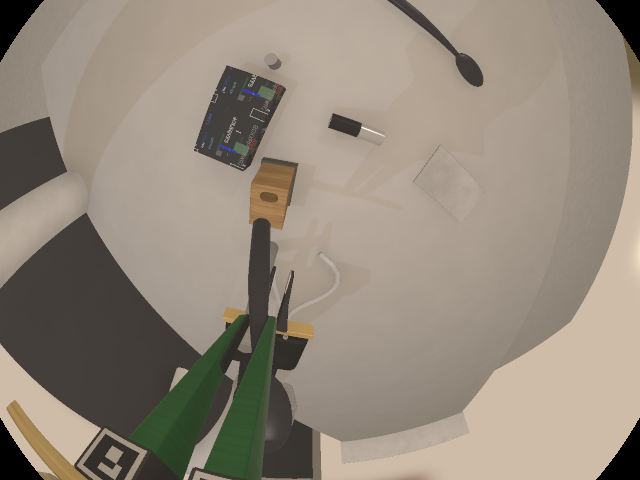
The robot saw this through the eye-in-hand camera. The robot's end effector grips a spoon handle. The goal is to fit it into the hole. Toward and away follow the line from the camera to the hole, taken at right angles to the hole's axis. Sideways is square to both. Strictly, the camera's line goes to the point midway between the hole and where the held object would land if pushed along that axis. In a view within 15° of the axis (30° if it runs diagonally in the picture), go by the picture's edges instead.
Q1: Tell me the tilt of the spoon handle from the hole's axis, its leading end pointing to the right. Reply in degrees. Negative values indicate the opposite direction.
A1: -10

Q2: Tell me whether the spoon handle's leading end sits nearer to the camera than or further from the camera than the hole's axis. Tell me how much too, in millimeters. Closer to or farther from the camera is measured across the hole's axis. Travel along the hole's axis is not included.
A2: 8 mm further

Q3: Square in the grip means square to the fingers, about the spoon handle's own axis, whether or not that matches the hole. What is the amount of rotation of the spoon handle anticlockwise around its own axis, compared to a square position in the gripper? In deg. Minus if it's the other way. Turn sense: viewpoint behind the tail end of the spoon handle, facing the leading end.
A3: -18

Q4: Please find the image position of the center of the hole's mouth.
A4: (268, 197)

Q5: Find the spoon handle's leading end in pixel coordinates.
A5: (262, 220)

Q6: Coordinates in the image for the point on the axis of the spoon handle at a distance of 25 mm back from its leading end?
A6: (260, 245)

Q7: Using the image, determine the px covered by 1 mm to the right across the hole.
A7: 1.3

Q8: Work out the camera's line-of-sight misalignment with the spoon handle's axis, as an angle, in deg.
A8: 42

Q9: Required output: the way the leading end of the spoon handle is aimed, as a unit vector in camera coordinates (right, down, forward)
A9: [-0.13, -0.73, 0.67]

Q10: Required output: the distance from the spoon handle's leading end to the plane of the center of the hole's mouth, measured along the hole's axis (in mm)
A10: 20

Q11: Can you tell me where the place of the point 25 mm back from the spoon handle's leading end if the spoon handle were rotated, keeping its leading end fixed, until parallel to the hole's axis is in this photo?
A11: (254, 243)

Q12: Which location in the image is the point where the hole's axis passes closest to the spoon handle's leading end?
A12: (263, 211)

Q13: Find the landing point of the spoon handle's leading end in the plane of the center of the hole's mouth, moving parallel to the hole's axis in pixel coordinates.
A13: (267, 205)

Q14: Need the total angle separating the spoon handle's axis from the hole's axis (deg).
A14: 10
